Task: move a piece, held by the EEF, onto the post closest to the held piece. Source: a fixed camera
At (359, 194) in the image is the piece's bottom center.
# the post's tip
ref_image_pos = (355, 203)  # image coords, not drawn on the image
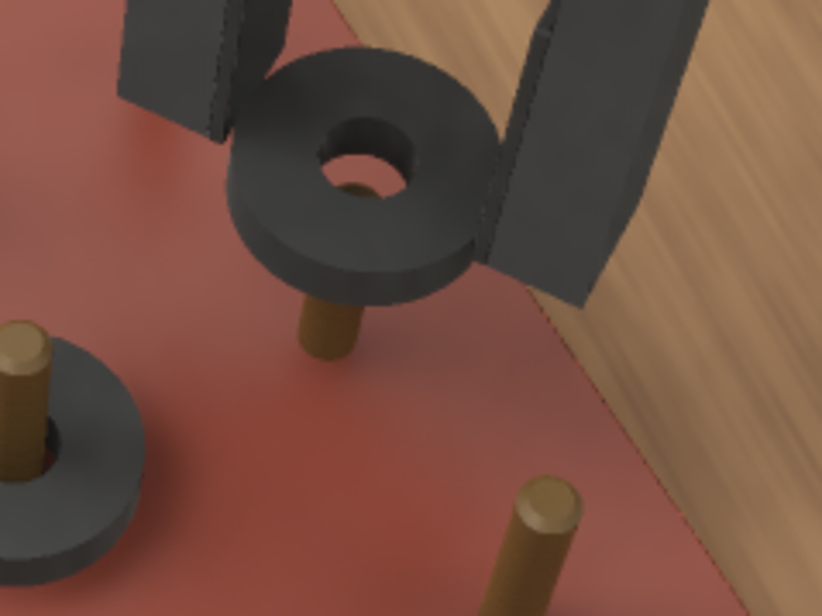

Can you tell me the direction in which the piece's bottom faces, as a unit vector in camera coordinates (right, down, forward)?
[-0.03, 0.50, 0.87]
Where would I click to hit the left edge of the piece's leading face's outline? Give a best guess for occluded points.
(228, 166)
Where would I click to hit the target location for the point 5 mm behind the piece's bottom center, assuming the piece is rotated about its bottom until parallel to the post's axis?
(365, 169)
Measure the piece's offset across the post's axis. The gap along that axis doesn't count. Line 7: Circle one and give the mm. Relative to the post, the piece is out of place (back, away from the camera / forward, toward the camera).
Back, away from the camera, 1.2 mm
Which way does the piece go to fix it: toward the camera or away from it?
Toward the camera, 1.2 mm.
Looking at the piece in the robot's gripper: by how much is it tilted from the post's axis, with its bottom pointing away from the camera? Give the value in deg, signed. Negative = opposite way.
0
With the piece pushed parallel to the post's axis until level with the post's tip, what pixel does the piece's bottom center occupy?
(359, 195)
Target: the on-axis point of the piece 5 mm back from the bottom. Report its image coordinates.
(365, 169)
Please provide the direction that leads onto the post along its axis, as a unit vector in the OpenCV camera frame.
[-0.03, 0.50, 0.87]
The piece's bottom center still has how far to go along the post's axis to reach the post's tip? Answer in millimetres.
0.1 mm
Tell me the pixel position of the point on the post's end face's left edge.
(334, 198)
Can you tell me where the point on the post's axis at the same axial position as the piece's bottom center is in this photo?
(355, 202)
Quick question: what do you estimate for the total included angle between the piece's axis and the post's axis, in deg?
0
